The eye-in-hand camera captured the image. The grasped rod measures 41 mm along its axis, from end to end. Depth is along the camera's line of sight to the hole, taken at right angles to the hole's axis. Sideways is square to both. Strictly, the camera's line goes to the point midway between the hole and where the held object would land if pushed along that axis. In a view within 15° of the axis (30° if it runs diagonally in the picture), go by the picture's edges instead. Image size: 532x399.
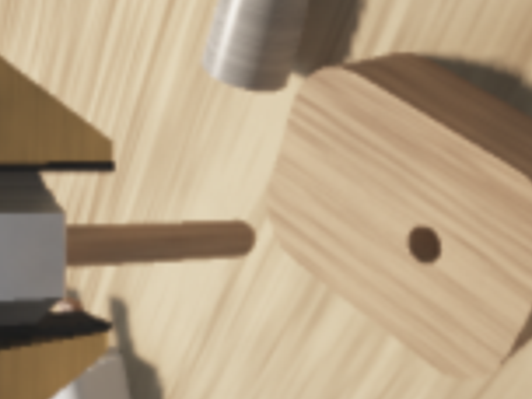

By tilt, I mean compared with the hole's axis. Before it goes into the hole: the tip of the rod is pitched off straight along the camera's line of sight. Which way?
Toward the lens

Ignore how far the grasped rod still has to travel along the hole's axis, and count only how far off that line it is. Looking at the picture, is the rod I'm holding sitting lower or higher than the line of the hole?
higher

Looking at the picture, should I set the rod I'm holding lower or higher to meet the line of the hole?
lower

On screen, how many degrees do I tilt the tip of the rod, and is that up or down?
15°, up

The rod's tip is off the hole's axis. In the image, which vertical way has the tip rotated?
Down
